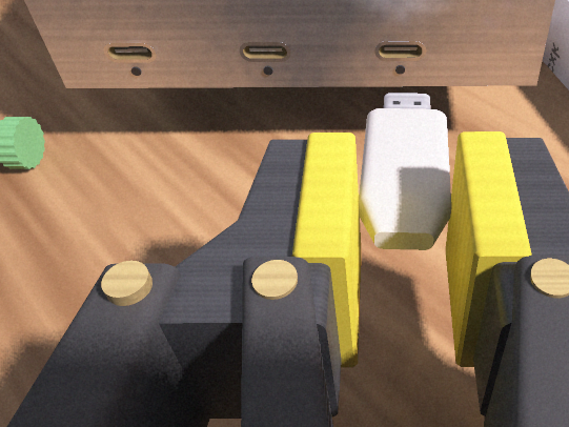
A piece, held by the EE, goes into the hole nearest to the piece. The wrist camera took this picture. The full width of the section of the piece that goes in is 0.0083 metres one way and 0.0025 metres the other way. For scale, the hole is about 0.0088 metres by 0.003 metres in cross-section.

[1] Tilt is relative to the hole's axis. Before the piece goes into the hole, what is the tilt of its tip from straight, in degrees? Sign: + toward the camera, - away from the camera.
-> -2°

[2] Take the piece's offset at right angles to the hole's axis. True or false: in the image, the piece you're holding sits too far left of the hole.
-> False

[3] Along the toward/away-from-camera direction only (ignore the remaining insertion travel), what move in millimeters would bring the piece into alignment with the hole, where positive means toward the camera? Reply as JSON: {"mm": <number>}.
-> {"mm": -1.5}

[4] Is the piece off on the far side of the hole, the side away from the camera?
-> No

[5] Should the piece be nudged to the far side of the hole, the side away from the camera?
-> Yes

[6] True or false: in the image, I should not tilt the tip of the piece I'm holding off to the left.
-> False
